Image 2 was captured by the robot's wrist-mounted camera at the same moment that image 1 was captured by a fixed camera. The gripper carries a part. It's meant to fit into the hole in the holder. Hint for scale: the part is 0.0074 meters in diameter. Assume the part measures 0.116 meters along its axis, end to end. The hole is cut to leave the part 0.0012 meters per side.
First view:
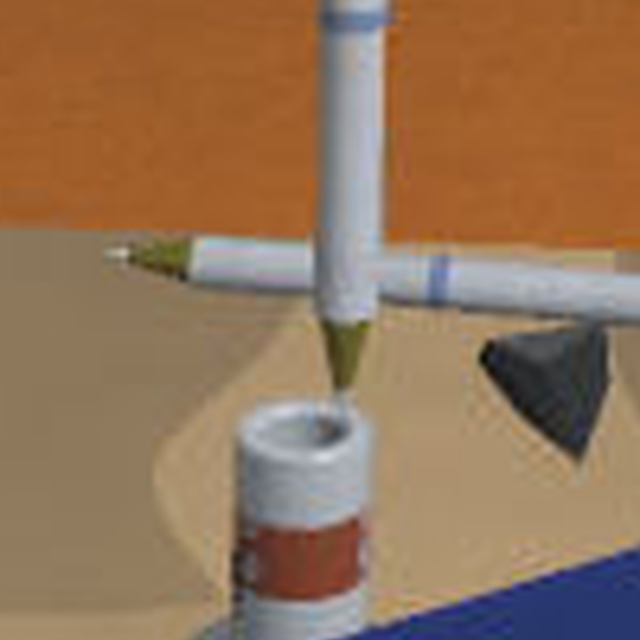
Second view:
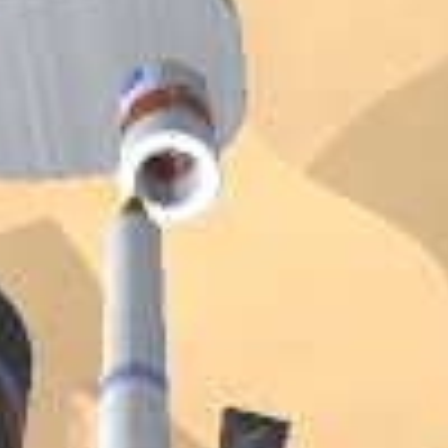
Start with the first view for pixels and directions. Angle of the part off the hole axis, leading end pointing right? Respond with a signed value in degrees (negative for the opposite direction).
0
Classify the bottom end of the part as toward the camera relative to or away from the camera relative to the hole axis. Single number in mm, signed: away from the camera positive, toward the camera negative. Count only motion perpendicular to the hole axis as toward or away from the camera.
-3
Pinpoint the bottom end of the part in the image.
(342, 411)
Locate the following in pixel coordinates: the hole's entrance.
(302, 427)
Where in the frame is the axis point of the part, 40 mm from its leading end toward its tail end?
(351, 83)
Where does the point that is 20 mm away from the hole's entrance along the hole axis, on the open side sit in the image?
(306, 266)
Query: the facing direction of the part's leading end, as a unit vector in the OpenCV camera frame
[-0.04, 0.98, 0.22]
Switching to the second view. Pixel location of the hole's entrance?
(170, 180)
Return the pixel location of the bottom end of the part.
(134, 193)
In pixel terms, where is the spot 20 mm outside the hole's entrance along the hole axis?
(175, 247)
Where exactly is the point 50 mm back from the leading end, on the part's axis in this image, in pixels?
(134, 406)
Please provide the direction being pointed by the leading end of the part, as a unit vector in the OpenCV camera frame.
[0.00, -0.53, 0.85]
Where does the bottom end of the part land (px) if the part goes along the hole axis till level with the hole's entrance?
(134, 181)
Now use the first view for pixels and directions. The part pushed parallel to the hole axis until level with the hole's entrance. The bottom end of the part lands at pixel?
(341, 440)
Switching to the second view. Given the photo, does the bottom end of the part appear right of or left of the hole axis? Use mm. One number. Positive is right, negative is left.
-6
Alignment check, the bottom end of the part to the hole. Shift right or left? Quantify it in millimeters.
Right, 6 mm
